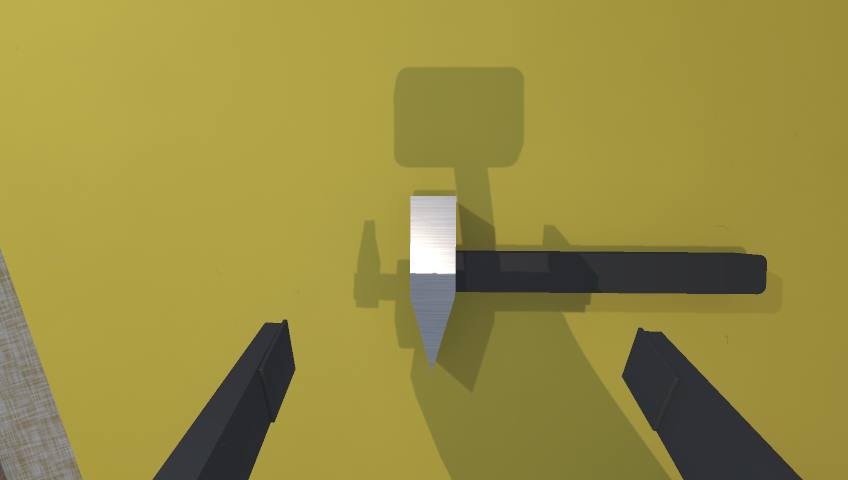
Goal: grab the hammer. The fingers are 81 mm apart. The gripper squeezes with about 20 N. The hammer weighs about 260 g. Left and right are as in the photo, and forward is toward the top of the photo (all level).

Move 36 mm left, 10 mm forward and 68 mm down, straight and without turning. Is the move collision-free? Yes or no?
Yes
